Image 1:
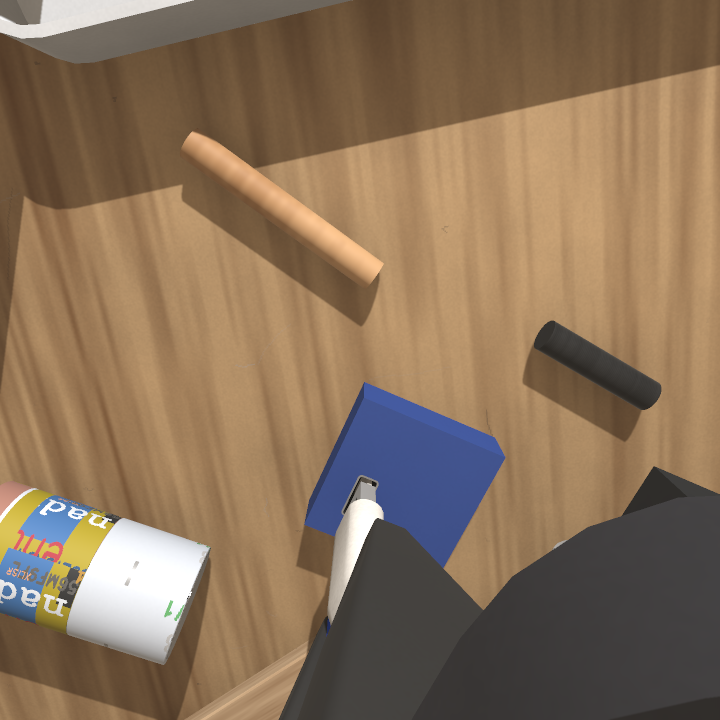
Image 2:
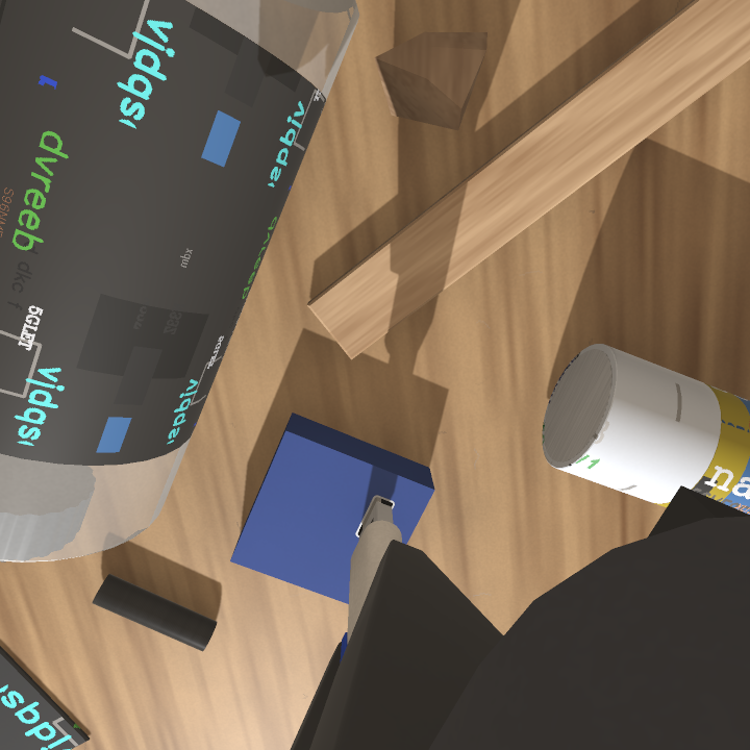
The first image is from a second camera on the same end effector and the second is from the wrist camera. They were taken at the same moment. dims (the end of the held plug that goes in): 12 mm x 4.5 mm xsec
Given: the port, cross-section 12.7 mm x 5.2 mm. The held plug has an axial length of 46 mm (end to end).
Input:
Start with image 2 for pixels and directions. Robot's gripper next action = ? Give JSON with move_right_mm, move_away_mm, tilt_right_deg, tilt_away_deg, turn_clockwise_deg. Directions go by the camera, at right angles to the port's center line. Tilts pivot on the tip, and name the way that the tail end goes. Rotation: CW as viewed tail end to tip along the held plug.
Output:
{"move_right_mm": 0.0, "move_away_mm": 0.1, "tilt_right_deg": 0, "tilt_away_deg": 0, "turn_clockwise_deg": 0}
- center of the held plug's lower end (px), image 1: (359, 501)
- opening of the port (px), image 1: (359, 498)
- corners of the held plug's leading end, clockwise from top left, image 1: (360, 480), (375, 486), (358, 522), (343, 516)
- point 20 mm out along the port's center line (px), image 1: (358, 539)
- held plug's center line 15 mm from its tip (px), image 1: (358, 532)
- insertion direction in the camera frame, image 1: [0.02, -0.27, 0.96]
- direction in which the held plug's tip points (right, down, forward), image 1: [0.01, -0.27, 0.96]
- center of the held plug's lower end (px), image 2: (375, 522)
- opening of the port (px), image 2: (375, 519)
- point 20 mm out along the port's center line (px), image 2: (376, 563)
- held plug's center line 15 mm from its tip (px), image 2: (376, 555)
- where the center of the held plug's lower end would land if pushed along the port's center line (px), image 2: (375, 518)
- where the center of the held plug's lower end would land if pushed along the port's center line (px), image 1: (359, 498)
